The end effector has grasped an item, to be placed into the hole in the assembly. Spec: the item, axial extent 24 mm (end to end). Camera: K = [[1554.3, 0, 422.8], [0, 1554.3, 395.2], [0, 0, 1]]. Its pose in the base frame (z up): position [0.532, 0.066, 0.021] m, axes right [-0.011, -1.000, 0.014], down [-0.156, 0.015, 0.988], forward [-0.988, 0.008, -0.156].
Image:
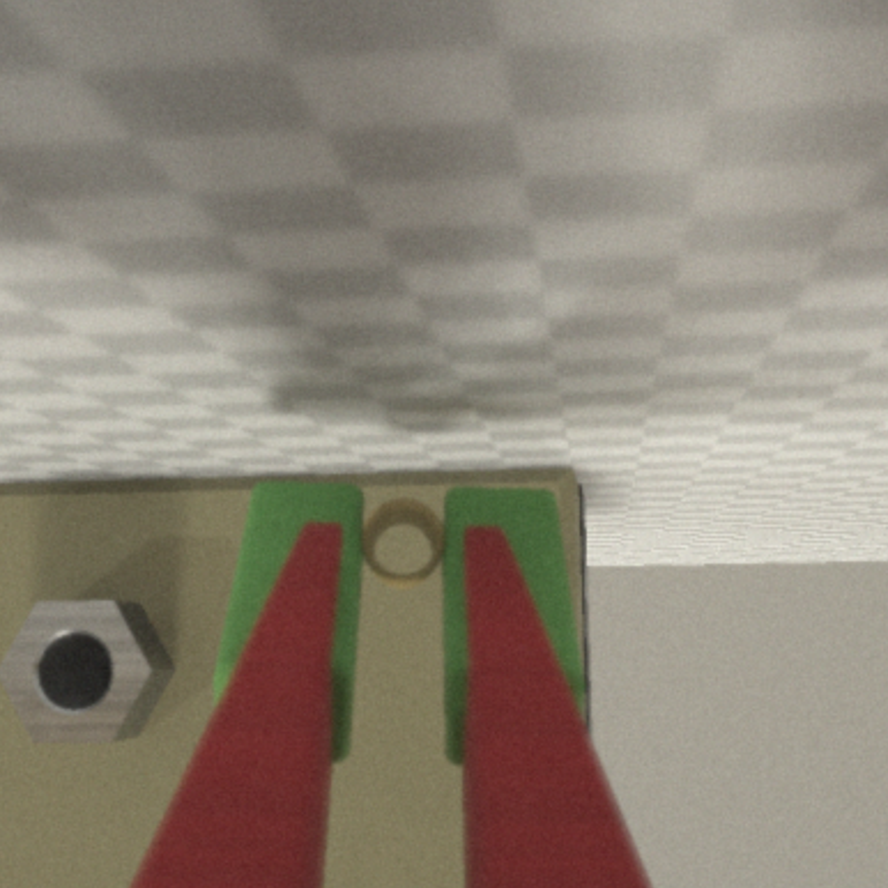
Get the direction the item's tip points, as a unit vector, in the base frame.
[-1.00, 0.02, -0.01]

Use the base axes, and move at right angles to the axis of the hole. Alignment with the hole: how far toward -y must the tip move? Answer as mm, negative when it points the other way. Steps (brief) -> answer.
Move to the right ≈ -43.0 mm, along [0.11, -0.99, 0.01]
Move toward the bottom of the picture ≈ 12.2 mm, along [0.00, 0.01, 1.00]
y: -43.0 × -0.99 + 12.2 × 0.01 = 42.7 mm
Answer: -42.7

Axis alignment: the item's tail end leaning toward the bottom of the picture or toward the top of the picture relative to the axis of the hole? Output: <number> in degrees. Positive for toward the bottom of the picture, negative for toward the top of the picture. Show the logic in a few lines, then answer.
Tip at [402, 552]
20 mm back along its center line: [403, 543]
If it were straight, that would be at [370, 540]
The difference has a component of 3.0 px toward the bottom of the picture
At about 11.69 px/mm, that's 3.0 / 11.69 = 0.3 mm
Its tail end leans asin(0.3 / 20) = 1° that way, so its tip points toward the top of the picture
Answer: +1

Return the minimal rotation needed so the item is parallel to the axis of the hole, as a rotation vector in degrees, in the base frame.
[0, 1, 8]

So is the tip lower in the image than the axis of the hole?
No

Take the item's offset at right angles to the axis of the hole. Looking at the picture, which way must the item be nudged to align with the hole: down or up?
Down
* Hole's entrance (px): [73, 671]
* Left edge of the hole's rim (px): [36, 671]
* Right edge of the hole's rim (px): [110, 671]
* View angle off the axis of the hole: 20°
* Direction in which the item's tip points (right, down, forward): [-0.01, 0.14, 0.99]
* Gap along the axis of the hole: 27.5 mm
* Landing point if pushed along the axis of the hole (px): [435, 565]
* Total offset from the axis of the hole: 44.7 mm
